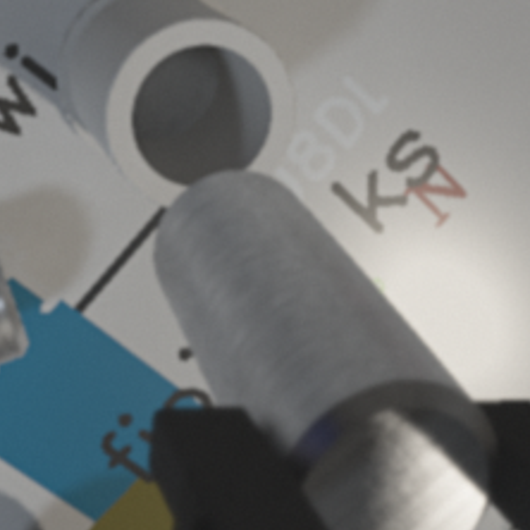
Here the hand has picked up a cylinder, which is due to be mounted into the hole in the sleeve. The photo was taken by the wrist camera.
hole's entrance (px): (202, 117)
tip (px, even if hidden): (230, 245)
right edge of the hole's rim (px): (271, 121)
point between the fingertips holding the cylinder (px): (351, 433)
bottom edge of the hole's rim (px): (195, 187)
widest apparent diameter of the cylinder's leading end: 136 px
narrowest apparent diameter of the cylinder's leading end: 125 px
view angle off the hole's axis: 22 degrees
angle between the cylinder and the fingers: 5 degrees
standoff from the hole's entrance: 41.1 mm
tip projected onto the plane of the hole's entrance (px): (162, 165)
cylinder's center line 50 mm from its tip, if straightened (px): (356, 401)
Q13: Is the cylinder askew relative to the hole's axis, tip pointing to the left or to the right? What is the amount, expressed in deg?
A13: right, 3 degrees
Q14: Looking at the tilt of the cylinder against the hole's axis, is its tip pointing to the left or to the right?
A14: right
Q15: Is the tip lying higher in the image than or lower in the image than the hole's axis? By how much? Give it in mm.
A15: lower, 9.4 mm
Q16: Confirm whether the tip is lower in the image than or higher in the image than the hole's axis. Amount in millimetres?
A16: lower, 9.4 mm
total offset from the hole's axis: 11.5 mm
